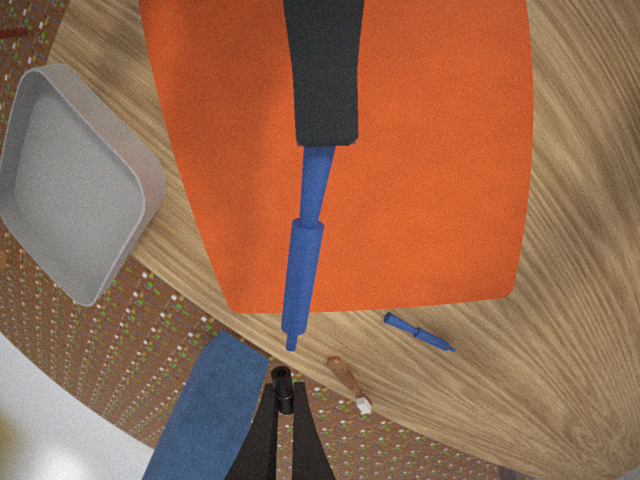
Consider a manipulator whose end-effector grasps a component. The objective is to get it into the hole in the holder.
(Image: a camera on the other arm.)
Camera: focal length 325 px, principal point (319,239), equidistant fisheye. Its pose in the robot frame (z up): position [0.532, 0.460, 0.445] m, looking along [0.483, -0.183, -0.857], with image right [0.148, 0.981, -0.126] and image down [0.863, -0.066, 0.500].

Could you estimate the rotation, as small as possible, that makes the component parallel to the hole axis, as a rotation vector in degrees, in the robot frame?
[-1, 2, 11]

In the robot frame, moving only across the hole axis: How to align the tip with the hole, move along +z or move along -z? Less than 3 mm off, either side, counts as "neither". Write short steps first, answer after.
Move right ≈ -5.1 mm, along [0.12, 0.94, -0.31]
Move farther from the camera ≈ -0.8 mm, along [0.07, -0.32, -0.94]
z: -5.1 × -0.31 + -0.8 × -0.94 = 2.3 mm
Answer: neither

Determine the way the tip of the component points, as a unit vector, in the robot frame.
[0.95, -0.28, 0.13]

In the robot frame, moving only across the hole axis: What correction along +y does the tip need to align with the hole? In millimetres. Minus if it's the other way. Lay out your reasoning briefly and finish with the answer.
Move right ≈ -5.1 mm, along [0.12, 0.94, -0.31]
Move farther from the camera ≈ -0.8 mm, along [0.07, -0.32, -0.94]
y: -5.1 × 0.94 + -0.8 × -0.32 = -4.5 mm
Answer: -4.5

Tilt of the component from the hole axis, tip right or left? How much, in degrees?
Left, 11°

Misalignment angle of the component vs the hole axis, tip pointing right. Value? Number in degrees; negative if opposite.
-11

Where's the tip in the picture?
(290,348)

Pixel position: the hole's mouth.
(280,373)

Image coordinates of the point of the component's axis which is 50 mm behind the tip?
(308,218)

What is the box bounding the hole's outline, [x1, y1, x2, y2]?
[275, 369, 286, 377]

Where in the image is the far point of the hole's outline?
(280,369)

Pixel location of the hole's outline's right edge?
(286,372)

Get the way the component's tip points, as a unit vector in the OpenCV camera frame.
[-0.15, 0.90, 0.40]

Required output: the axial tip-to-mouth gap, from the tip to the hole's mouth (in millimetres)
11.6 mm

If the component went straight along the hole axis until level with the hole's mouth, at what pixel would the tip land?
(293,369)

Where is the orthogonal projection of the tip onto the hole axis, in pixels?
(277,351)
